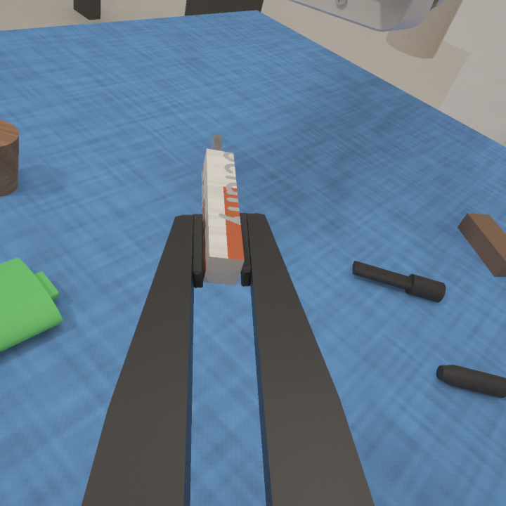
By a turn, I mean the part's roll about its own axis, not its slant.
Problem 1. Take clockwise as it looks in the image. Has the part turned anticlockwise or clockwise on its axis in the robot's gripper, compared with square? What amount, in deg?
clockwise, 12°

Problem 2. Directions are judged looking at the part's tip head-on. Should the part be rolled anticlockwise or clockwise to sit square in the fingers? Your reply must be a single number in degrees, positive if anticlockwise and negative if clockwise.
-12

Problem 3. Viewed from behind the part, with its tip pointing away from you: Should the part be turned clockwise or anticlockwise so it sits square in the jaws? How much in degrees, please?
anticlockwise, 12°
